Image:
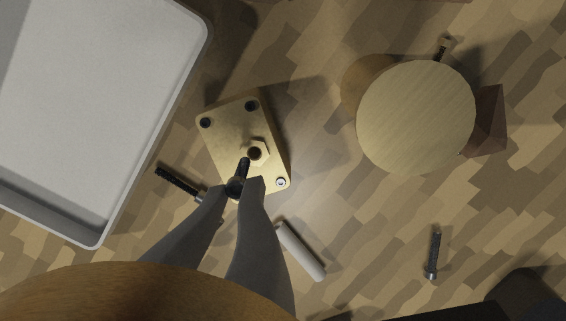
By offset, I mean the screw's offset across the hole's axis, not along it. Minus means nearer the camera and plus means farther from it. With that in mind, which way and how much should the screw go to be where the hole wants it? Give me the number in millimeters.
-2 mm

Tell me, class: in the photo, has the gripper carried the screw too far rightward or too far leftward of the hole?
It has carried it too far leftward.
